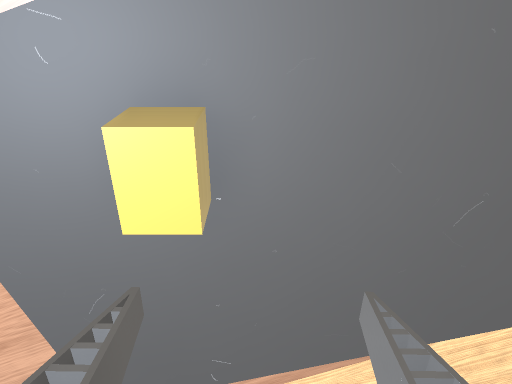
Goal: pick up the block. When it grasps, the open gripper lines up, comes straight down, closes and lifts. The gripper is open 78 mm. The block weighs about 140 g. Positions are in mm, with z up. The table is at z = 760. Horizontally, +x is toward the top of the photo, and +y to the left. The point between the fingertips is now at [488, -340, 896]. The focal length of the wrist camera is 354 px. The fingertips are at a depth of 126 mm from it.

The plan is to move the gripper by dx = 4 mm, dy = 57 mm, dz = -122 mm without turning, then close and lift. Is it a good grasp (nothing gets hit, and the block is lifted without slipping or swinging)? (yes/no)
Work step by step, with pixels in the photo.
Open fingertips: [108, 163] and [227, 165]
Their height above the table: 14 mm
Way in: clear.
The fingers overlap it by 33 mm from their tips.
Width at the pads: 49 mm
Once gripped, the pads press on it head-on.
Weight: about 140 g
Center of mass: [165, 169], 1 mm horizontally from the middle of where it's gripped
The pads can hold that.
Answer: yes

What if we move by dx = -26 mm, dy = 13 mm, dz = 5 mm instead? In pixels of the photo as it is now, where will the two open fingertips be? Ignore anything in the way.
[113, 363] and [321, 367]

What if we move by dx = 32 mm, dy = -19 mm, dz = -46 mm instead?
[207, 169] and [387, 172]

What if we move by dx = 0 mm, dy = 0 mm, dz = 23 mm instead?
[118, 358] and [382, 363]
